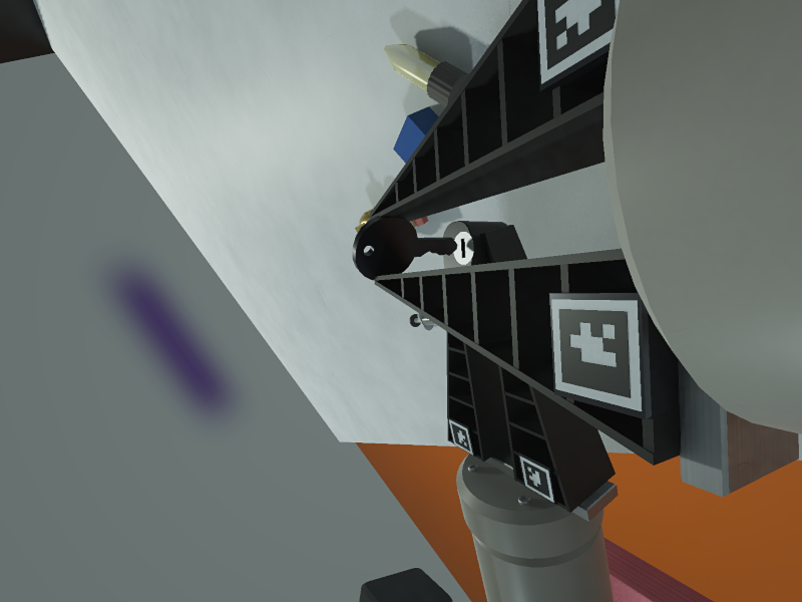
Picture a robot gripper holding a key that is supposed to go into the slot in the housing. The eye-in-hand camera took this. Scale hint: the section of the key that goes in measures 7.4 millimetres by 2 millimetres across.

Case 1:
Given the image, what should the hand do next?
Roll the key 30 deg anticlockwise, as seen from its rear end. Shift the key 1 mm toward the bottom of the picture and 1 mm toward the viewer. Then push it straight in.
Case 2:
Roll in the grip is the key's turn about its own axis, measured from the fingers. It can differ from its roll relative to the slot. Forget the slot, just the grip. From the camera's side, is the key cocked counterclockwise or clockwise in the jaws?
clockwise
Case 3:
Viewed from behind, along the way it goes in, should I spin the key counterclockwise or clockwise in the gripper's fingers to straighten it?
counterclockwise
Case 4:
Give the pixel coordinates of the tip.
(456, 246)
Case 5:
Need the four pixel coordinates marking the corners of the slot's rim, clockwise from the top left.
(460, 238), (464, 237), (465, 257), (461, 258)
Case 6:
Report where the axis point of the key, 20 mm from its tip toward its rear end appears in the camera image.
(414, 247)
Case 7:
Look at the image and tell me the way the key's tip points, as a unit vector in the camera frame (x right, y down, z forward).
[0.86, -0.09, 0.50]
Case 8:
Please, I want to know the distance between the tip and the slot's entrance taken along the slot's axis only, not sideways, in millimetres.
3
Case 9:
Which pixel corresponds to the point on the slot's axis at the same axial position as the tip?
(457, 248)
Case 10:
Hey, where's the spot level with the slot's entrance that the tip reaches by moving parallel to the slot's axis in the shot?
(461, 246)
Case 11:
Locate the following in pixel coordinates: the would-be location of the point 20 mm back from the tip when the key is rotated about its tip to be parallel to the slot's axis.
(414, 246)
